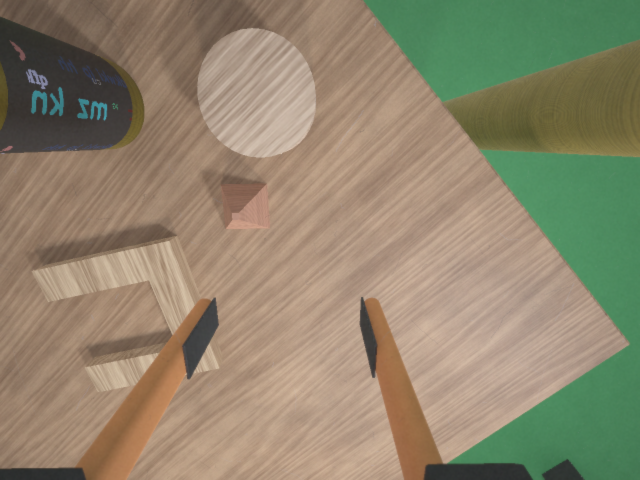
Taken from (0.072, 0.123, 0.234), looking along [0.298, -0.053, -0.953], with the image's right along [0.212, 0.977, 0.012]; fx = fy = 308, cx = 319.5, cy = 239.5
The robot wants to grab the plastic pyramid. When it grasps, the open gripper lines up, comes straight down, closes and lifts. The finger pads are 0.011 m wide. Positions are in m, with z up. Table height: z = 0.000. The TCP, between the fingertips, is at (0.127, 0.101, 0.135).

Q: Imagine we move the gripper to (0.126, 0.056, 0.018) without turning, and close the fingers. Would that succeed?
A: No

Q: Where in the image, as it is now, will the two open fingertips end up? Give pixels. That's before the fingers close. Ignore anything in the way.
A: (206, 238) and (278, 237)

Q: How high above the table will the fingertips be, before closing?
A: 0.018 m

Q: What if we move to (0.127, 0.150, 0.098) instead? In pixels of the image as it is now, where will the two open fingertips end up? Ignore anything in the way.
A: (342, 250) and (453, 249)

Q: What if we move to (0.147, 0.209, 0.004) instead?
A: (413, 217) and (480, 217)

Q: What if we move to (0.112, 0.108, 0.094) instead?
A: (248, 236) and (358, 236)

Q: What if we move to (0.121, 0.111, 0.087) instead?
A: (261, 247) and (364, 246)

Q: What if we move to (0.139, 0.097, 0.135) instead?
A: (217, 339) and (355, 339)

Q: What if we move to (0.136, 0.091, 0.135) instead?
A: (200, 335) and (339, 334)

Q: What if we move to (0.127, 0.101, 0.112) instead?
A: (233, 283) and (352, 283)

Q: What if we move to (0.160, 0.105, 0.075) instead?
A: (273, 304) and (362, 304)
